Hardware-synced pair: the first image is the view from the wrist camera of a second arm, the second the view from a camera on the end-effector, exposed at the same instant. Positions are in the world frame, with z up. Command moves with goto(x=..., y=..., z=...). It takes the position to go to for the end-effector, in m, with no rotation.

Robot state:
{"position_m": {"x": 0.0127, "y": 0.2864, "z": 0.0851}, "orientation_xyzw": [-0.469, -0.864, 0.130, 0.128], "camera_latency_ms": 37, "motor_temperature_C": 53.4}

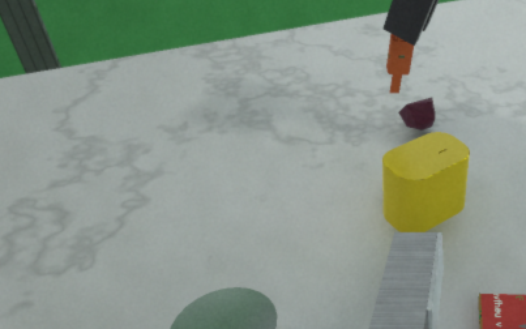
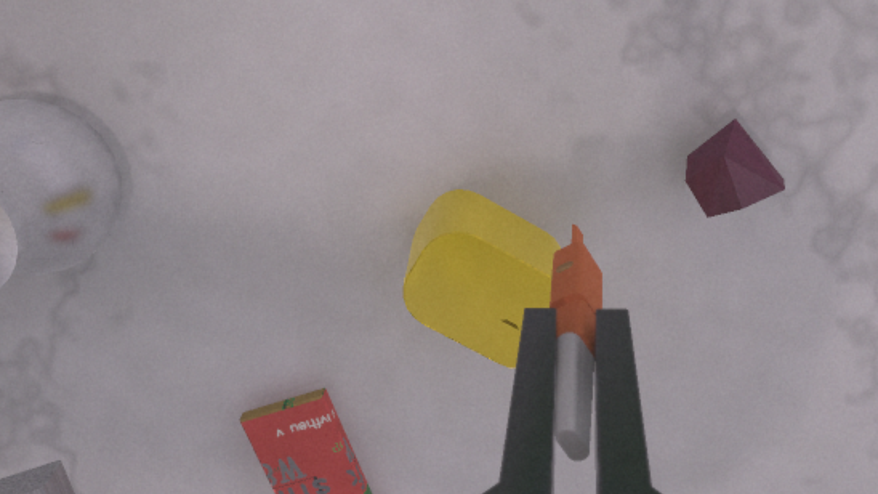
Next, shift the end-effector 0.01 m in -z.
goto(x=0.0127, y=0.2864, z=0.0751)
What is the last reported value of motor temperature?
53.4 C
